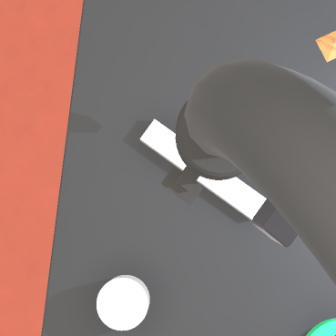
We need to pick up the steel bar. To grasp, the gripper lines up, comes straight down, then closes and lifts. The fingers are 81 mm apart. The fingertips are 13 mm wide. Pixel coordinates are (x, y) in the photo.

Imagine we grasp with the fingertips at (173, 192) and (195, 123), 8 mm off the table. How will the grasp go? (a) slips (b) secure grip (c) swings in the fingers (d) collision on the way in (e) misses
c
